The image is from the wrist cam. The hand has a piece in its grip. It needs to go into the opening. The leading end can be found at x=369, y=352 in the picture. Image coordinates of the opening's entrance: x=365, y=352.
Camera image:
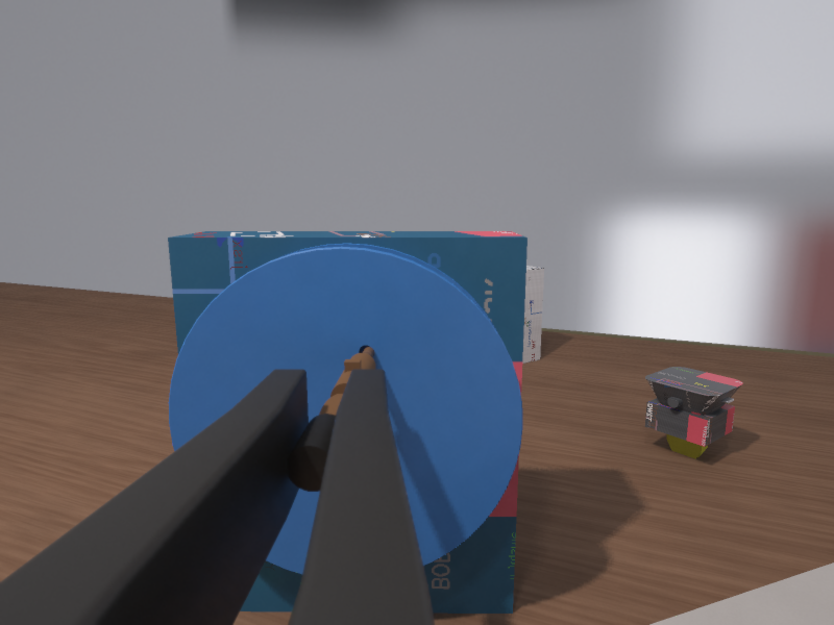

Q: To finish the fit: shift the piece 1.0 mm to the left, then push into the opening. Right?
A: Not yet. Tilt the piece's rear end 3° to the right and 4° nearer to the camera, pivoting on its leading end. Then make that move, and slide it straight in.
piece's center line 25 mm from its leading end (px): x=354, y=381
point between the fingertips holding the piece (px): x=330, y=418
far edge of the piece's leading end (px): x=367, y=357
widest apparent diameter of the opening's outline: 13 px
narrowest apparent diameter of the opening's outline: 12 px
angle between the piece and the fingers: 5°
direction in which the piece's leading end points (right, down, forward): [0.08, -0.25, 0.97]
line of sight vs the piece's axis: 21°
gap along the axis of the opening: 0.3 mm
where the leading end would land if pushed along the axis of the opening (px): x=369, y=351
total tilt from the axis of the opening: 5°
